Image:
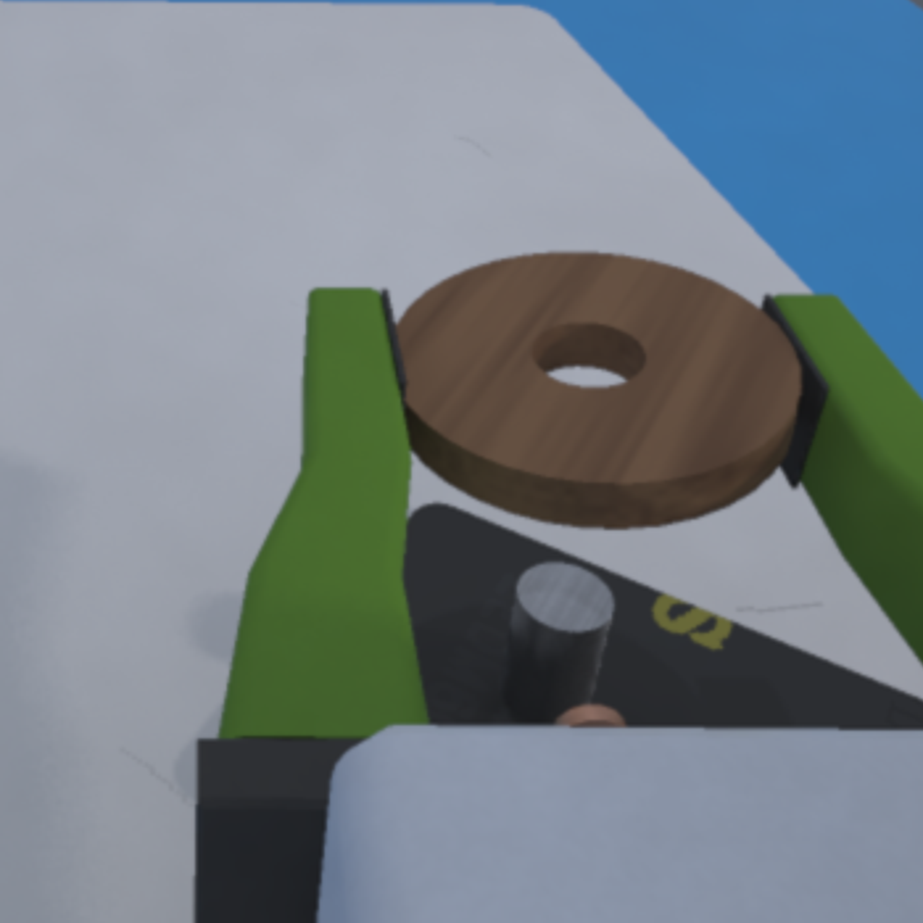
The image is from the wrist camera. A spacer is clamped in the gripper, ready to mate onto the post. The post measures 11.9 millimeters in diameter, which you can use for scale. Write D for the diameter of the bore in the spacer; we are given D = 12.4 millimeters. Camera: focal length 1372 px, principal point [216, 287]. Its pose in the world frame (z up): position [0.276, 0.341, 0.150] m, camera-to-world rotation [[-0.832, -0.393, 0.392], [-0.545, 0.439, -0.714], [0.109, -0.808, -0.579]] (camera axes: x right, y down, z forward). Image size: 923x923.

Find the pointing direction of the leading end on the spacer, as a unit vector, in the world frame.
[-0.19, -0.05, -0.98]

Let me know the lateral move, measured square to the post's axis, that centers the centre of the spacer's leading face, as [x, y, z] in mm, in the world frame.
[-2.2, -1.4, 0.2]
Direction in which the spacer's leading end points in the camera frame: [0.08, 0.84, 0.53]
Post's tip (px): [565, 596]

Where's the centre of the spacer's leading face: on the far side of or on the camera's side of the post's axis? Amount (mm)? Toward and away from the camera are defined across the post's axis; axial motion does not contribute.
1 mm to the camera's side

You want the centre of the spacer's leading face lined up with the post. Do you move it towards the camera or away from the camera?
Away

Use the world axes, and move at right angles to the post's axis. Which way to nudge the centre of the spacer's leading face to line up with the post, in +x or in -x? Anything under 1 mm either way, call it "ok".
-x
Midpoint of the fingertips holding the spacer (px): [567, 340]
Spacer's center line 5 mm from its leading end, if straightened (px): [592, 363]

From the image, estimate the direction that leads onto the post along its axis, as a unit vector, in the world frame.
[-0.11, 0.00, -0.99]

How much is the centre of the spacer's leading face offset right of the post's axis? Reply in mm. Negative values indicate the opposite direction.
-2

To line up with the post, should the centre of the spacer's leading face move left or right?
Right
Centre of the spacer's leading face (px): [584, 399]
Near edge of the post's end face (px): [558, 629]
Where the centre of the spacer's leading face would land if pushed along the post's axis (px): [544, 596]
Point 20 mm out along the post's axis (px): [591, 473]

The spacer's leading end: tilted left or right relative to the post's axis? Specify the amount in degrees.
5° right

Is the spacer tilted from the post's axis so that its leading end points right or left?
Right
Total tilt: 6°
